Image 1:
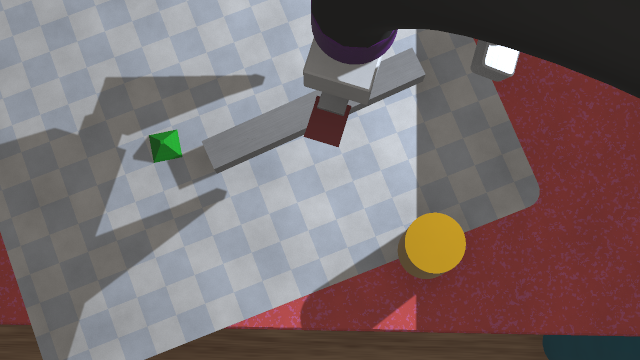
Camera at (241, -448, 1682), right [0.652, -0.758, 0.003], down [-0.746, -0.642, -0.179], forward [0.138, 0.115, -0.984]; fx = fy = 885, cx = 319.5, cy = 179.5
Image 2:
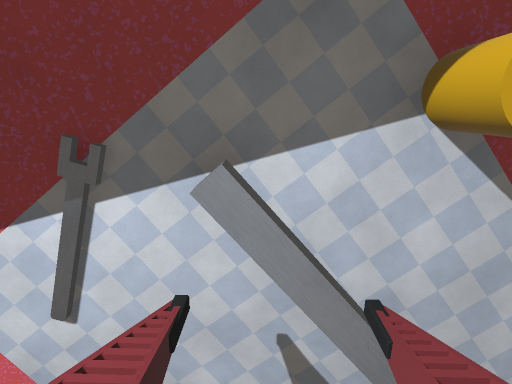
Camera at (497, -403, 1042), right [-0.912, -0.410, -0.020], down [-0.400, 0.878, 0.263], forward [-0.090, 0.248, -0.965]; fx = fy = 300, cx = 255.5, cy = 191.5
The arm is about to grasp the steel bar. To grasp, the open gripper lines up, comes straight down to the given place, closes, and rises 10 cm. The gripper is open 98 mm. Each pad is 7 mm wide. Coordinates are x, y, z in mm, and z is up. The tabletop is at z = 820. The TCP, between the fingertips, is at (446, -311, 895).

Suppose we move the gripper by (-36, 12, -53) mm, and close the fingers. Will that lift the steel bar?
No.

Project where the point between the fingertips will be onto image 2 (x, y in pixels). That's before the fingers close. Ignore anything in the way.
(309, 290)

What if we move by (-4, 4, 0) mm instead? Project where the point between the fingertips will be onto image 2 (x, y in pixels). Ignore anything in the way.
(280, 313)

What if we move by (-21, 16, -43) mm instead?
(290, 294)

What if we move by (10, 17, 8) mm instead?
(247, 331)
